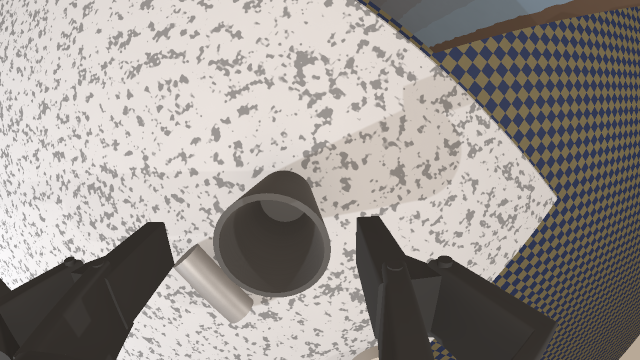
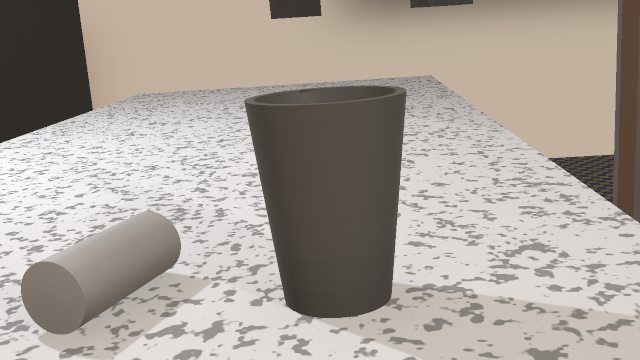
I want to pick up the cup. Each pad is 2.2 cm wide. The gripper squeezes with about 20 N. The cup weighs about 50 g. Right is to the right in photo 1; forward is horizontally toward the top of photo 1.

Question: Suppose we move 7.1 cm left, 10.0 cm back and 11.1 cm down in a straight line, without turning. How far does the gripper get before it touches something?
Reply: About 4.8 cm
